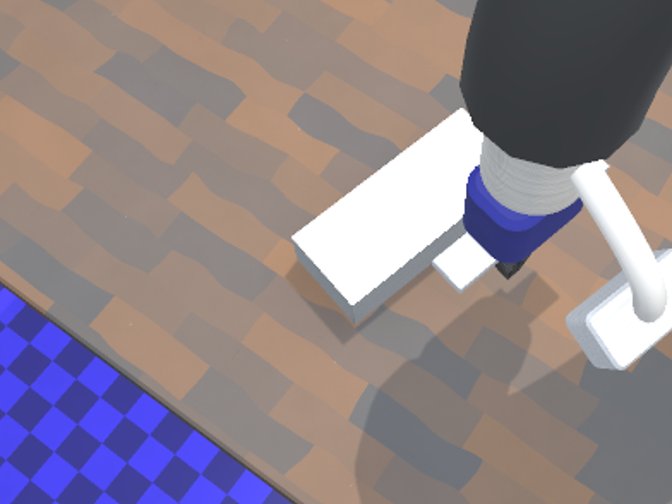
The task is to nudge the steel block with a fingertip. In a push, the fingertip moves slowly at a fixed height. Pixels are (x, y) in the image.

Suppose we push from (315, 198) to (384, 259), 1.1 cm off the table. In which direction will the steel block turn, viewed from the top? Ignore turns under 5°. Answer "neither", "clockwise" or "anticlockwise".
anticlockwise
